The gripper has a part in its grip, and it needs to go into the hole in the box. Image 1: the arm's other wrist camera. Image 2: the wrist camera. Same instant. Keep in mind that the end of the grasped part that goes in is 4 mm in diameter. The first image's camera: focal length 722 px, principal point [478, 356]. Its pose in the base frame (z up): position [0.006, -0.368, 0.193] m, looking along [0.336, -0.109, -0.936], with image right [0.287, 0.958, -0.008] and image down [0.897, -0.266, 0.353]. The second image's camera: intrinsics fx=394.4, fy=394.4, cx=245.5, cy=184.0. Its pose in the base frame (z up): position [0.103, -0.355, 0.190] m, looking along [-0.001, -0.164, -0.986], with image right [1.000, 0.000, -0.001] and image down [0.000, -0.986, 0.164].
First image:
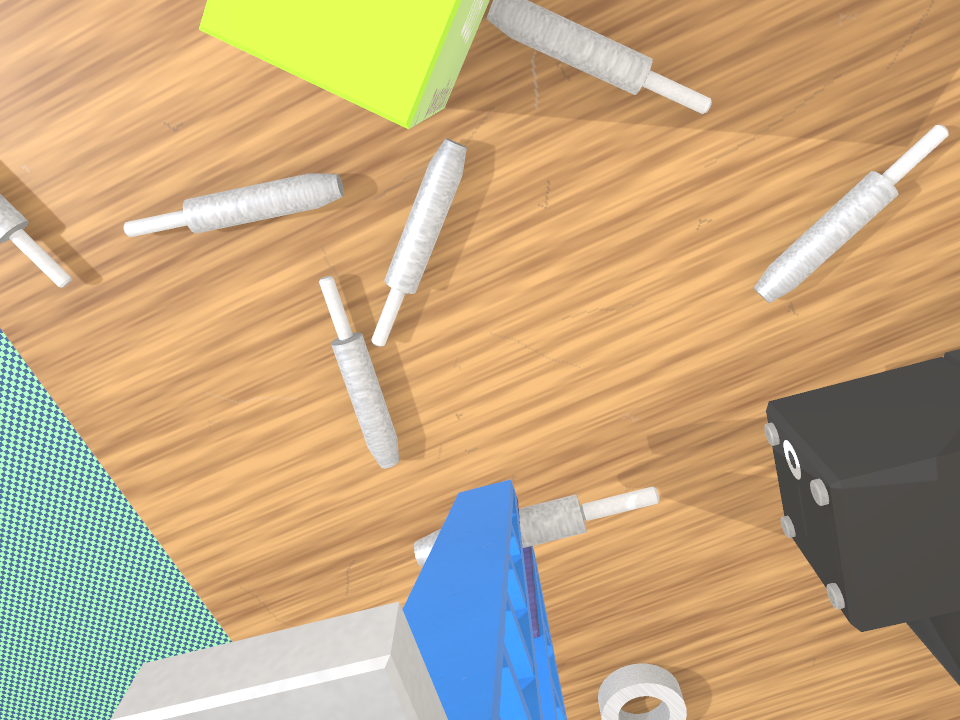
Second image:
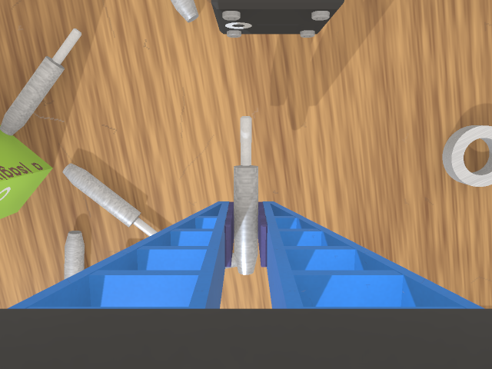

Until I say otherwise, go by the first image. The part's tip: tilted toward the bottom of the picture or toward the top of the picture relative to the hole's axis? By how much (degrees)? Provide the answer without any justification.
0°

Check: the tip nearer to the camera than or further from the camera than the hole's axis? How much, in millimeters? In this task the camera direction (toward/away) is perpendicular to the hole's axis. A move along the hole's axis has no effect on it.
Further, 4 mm

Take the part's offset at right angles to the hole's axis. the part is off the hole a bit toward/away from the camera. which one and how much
away, 4 mm
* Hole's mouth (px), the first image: [792, 459]
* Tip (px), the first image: [657, 494]
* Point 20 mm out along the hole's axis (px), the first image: [702, 482]
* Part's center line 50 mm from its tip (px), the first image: [450, 545]
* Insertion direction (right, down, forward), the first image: [0.96, -0.27, -0.11]
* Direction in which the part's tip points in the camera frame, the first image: [0.96, -0.27, -0.11]
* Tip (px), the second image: [245, 116]
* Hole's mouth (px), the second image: [238, 25]
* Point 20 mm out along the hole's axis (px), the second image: [238, 87]
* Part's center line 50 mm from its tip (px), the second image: [245, 251]
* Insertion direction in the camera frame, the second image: [0.00, -0.99, -0.16]
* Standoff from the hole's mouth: 30 mm
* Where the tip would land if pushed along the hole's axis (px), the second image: [245, 27]
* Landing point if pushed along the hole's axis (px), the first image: [787, 461]
